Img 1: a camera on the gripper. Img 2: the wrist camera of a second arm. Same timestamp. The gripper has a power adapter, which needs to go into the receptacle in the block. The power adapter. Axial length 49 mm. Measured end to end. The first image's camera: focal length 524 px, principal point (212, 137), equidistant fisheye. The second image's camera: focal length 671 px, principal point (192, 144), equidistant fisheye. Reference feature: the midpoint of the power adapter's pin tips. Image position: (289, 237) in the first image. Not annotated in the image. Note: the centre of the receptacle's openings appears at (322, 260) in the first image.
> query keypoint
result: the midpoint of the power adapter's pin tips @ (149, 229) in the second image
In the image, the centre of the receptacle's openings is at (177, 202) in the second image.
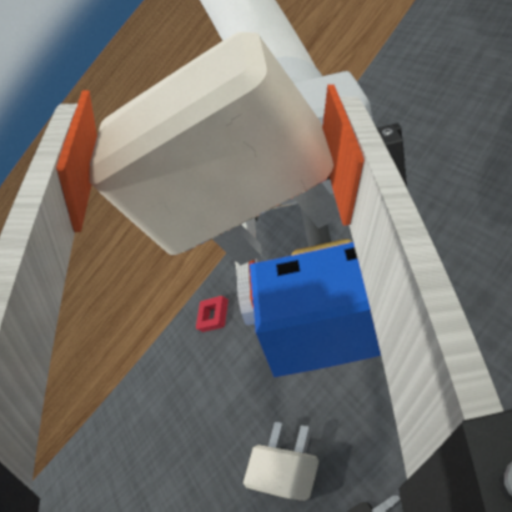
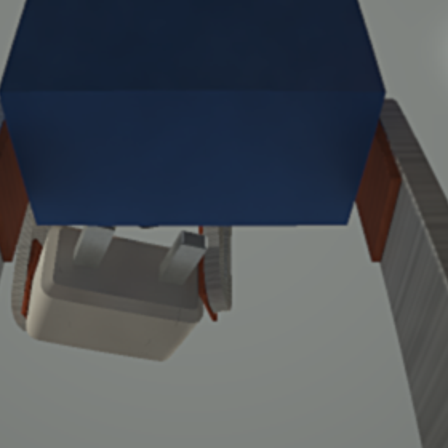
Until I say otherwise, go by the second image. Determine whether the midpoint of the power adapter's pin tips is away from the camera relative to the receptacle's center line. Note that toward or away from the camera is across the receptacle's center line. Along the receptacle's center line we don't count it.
yes

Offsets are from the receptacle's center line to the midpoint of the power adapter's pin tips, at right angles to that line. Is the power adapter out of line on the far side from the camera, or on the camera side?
On the far side from the camera, 18.6 mm.

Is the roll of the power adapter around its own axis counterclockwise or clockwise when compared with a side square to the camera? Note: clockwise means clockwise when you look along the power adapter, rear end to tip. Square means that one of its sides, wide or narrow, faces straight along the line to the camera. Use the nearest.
clockwise

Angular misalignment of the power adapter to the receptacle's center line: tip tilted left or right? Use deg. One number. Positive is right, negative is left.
20

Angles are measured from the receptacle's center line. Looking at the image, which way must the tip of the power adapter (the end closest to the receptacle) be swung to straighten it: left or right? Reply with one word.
left

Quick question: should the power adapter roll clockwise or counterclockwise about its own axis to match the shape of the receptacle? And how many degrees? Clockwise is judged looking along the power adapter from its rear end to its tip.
0°

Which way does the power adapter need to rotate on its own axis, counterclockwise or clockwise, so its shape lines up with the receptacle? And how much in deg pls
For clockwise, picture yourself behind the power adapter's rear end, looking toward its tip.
0°

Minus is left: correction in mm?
5.7 mm

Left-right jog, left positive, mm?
-5.7 mm

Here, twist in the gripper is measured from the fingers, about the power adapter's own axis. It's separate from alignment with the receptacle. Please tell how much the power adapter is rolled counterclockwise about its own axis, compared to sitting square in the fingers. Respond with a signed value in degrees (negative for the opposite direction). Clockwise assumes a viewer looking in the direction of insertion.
0

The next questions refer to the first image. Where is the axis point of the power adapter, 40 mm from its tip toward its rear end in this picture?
(190, 127)

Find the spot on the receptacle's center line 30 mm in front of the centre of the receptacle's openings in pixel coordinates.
(309, 192)

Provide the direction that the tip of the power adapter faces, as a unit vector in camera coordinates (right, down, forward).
[0.58, 0.66, 0.48]

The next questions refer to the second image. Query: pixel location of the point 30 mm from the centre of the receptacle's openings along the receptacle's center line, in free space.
(179, 289)

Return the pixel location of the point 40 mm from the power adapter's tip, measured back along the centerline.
(107, 307)

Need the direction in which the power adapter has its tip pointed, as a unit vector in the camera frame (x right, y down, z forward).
[0.34, -0.64, -0.69]

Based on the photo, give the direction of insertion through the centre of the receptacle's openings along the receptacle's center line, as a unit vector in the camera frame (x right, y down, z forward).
[0.00, -0.67, -0.74]

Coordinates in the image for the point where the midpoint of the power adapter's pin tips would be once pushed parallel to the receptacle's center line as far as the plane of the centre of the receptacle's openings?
(141, 126)

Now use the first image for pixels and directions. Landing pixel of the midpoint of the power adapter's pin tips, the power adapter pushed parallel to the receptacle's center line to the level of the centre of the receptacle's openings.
(308, 312)

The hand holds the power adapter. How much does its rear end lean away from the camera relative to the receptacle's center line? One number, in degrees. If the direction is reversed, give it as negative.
1

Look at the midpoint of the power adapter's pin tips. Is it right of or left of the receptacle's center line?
left
